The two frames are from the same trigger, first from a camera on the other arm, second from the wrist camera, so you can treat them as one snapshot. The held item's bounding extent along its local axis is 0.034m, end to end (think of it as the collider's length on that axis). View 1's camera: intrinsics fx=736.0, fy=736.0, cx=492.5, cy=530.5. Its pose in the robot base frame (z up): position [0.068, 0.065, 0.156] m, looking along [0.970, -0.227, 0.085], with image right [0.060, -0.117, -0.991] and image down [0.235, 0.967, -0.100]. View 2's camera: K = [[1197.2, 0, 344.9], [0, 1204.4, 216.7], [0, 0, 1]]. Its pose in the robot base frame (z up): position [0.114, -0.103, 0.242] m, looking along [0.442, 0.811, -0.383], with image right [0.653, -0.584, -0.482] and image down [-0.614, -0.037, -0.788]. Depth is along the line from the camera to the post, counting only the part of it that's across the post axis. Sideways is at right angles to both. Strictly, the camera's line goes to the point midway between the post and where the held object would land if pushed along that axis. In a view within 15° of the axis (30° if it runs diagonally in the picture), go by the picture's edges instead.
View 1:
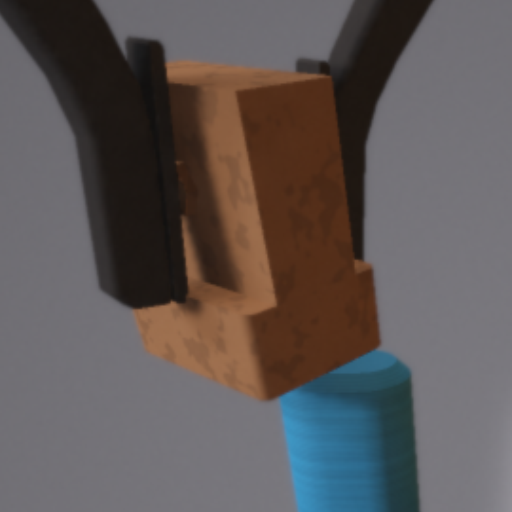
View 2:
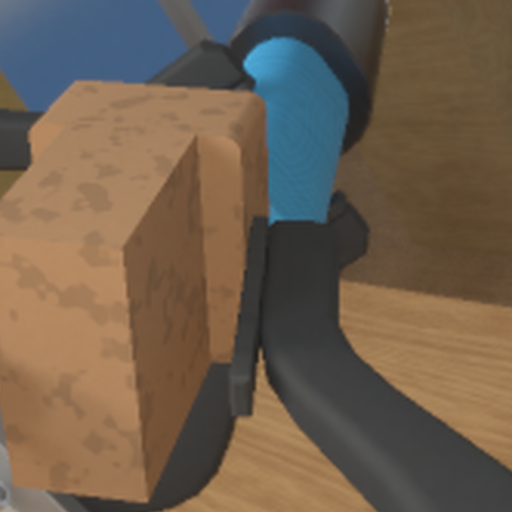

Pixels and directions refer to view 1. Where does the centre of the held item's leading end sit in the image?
(264, 348)
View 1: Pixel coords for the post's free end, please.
(343, 361)
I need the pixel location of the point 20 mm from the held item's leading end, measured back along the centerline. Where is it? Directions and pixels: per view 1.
(233, 201)
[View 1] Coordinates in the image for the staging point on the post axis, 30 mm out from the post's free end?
(315, 127)
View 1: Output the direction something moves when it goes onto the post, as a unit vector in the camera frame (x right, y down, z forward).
[0.01, 0.85, 0.53]
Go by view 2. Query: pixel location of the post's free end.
(237, 263)
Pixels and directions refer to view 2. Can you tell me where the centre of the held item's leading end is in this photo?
(174, 197)
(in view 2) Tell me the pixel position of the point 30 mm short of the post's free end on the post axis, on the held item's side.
(187, 409)
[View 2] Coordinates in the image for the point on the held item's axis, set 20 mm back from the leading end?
(116, 291)
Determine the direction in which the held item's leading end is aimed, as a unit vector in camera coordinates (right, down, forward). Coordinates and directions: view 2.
[0.17, -0.48, 0.86]
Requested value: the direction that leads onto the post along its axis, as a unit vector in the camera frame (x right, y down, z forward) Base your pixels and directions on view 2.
[0.08, -0.43, 0.90]
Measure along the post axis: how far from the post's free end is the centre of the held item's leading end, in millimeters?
2.0 mm
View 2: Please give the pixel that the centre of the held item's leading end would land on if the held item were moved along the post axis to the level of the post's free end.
(178, 190)
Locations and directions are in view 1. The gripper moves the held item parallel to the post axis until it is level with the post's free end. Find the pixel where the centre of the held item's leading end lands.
(266, 361)
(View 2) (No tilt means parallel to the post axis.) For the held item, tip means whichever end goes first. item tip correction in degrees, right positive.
-3
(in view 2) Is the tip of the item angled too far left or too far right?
Too far right
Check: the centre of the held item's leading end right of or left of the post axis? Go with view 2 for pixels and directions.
left
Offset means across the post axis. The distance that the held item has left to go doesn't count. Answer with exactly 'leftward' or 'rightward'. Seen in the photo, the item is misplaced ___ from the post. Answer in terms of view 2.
leftward
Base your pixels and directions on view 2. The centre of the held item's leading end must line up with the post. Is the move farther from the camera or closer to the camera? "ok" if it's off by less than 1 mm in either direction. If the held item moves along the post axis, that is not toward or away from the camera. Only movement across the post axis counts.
farther
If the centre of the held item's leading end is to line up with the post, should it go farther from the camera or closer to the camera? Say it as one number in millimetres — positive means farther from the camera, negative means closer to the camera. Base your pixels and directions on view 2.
6.0
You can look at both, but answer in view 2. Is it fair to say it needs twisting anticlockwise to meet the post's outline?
Yes
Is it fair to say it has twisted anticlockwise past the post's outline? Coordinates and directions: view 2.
No
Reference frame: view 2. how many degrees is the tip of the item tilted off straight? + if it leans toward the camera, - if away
+5°
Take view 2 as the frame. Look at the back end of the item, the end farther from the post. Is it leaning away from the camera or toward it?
Away
